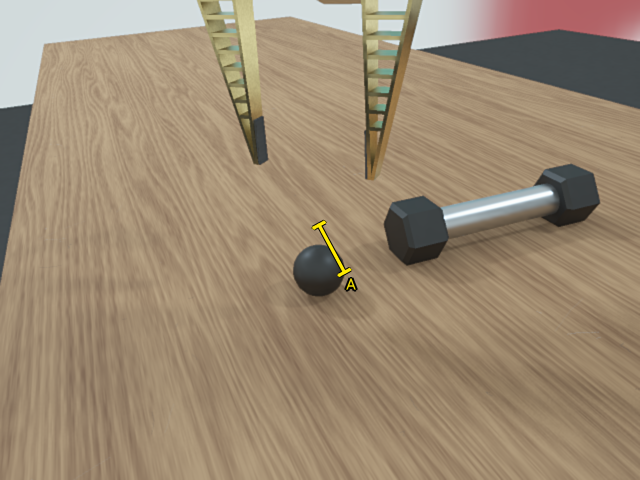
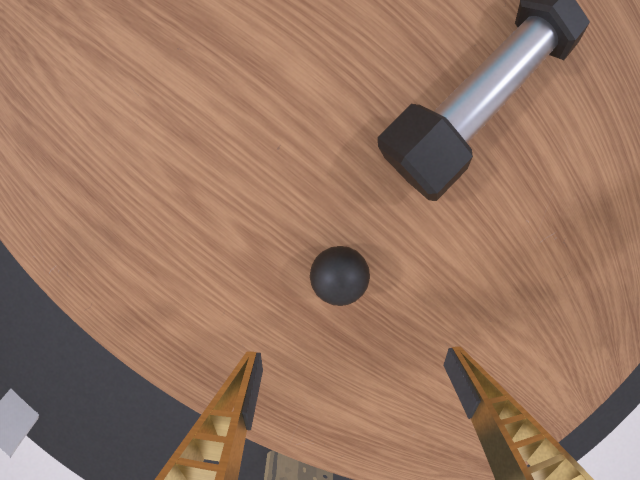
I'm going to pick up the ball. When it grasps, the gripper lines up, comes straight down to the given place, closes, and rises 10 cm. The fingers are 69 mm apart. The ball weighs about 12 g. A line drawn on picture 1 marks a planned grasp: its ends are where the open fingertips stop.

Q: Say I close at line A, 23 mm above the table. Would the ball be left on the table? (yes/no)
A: yes

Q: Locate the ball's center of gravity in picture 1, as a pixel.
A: (318, 270)
